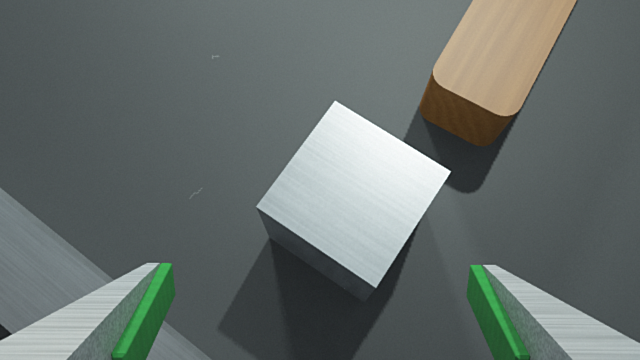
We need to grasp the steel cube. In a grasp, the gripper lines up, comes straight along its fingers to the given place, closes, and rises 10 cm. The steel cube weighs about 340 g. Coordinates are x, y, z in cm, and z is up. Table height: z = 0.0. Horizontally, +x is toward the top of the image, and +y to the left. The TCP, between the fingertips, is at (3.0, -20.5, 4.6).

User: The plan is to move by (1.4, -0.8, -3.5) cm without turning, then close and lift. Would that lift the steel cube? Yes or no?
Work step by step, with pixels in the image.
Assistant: Open fingertips: (238, 248) and (460, 249)
Their height above the table: 1.1 cm
Way in: clear.
The fingers overlap it by 2.6 cm from their tips.
They only catch its edge, so the first finger pushes it aside.
Answer: No

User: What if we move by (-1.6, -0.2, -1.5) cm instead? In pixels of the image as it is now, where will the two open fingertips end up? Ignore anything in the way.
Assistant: (192, 354) and (463, 355)

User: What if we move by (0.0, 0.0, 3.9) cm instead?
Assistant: (106, 241) and (535, 244)

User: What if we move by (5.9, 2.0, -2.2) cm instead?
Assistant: (141, 86) and (360, 87)

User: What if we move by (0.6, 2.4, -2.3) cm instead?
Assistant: (108, 267) and (352, 268)

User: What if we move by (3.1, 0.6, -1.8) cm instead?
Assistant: (180, 171) and (418, 172)

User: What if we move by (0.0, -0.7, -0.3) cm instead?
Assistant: (207, 280) and (494, 281)
